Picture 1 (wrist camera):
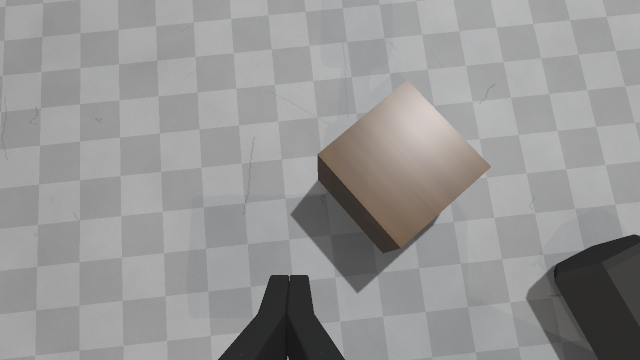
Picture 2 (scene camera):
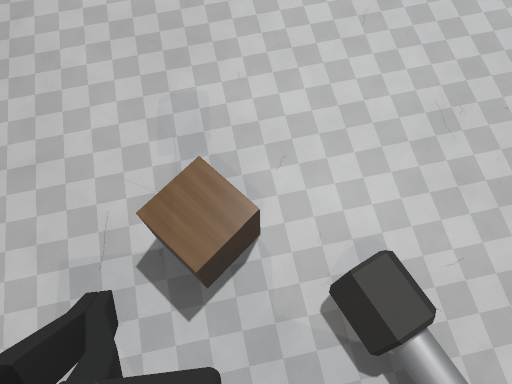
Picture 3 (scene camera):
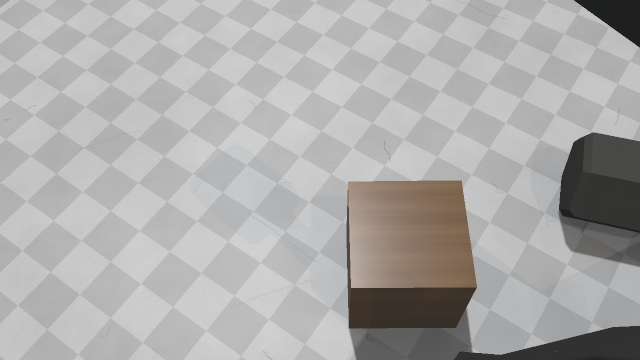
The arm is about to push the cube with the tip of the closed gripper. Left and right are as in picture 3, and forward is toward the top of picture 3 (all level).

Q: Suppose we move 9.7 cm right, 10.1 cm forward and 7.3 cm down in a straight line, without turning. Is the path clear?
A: No.
